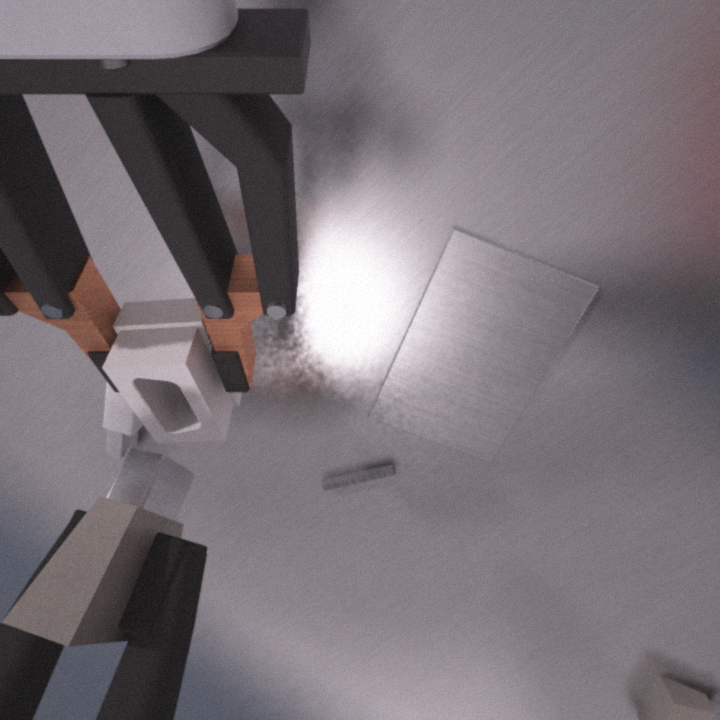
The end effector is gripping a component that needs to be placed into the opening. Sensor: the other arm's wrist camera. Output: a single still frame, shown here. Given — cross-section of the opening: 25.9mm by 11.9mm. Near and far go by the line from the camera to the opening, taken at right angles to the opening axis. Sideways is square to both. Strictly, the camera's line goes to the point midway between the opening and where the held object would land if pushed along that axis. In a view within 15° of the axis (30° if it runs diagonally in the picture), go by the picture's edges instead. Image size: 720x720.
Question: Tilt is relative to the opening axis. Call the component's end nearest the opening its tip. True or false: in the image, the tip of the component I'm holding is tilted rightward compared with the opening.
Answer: True
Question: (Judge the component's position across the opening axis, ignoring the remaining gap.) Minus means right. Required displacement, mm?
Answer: 3.5 mm
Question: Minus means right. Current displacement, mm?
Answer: -3.5 mm
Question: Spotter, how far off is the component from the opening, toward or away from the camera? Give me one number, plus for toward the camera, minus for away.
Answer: +1.8 mm
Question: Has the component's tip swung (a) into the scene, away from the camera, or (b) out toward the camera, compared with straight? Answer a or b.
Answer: b
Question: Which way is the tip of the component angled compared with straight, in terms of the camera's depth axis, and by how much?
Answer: Toward the camera, 20°
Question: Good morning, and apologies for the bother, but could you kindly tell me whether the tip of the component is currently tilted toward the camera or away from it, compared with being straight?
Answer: Toward
